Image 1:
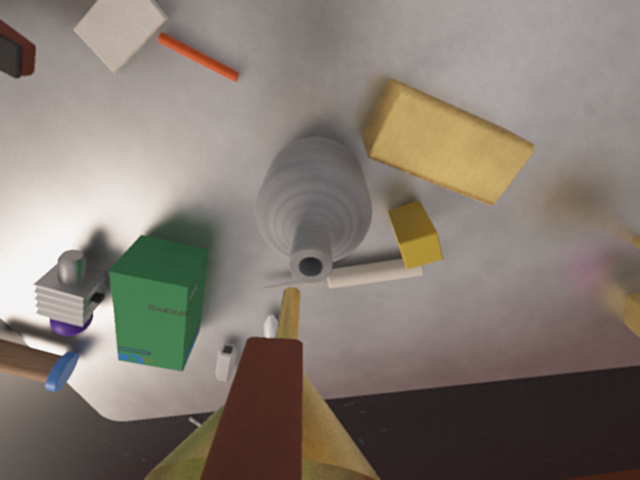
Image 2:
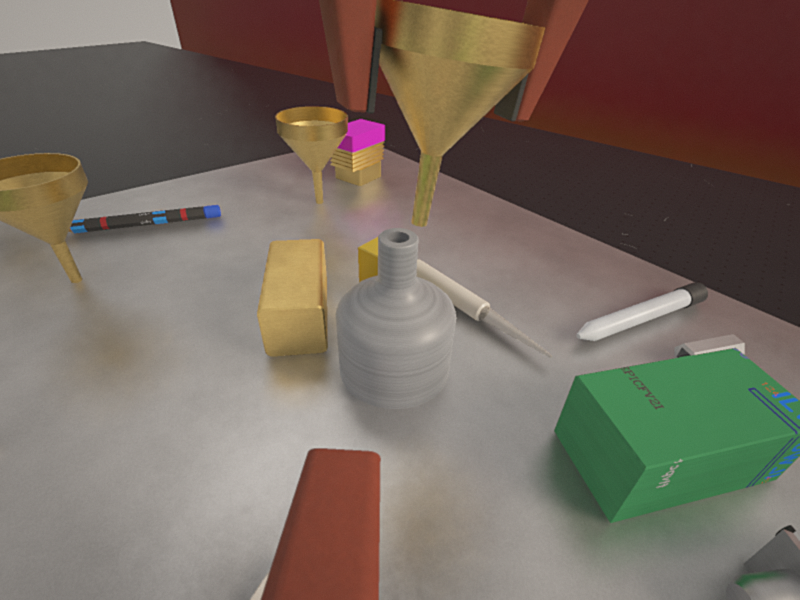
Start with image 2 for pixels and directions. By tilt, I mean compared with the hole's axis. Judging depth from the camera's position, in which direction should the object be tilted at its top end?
Toward the camera's position
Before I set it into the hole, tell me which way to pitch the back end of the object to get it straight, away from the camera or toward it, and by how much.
Toward the camera by 3°
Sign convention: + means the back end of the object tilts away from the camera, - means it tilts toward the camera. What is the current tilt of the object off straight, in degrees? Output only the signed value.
+3
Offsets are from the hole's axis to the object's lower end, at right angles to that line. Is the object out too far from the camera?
No
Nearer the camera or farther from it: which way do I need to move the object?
Farther from it.
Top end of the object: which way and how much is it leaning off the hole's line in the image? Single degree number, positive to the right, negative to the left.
7°
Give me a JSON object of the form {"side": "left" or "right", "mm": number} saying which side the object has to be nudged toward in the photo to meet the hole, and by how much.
{"side": "left", "mm": 7.6}
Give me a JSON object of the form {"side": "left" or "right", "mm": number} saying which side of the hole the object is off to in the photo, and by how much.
{"side": "right", "mm": 7.6}
